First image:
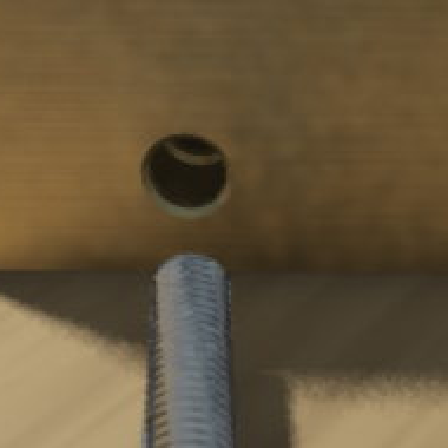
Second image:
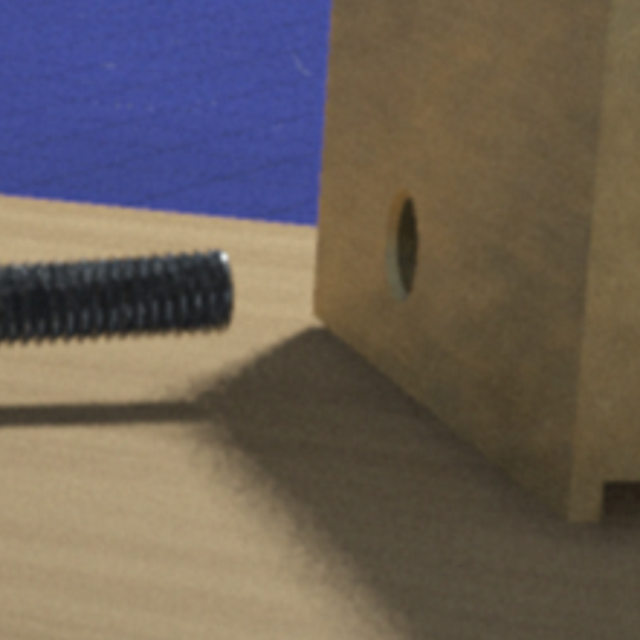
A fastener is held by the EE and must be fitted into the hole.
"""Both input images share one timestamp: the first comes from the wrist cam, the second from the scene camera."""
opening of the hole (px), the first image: (187, 177)
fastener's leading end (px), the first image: (191, 284)
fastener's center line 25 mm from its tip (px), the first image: (189, 418)
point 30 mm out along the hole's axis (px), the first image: (161, 295)
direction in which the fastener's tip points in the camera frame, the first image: [-0.08, -0.65, 0.76]
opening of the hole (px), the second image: (401, 245)
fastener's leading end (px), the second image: (222, 291)
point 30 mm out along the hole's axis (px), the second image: (134, 247)
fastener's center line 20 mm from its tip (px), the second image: (46, 302)
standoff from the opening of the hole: 0.0204 m
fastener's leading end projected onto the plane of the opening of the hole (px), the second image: (404, 289)
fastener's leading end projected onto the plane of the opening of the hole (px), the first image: (205, 206)
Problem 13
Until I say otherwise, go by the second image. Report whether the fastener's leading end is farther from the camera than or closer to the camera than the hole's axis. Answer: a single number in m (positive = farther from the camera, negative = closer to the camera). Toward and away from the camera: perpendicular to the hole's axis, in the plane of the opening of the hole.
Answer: -0.0013
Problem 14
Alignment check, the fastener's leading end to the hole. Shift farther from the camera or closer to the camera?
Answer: farther
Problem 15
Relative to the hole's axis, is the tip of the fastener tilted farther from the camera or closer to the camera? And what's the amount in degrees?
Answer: farther, 4.3°
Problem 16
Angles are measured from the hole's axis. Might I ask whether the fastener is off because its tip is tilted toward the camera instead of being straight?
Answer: No
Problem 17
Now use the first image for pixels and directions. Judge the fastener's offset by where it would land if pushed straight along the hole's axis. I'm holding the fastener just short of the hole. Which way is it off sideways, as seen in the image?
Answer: Right.
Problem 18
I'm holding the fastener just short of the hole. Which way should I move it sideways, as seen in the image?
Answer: Left.
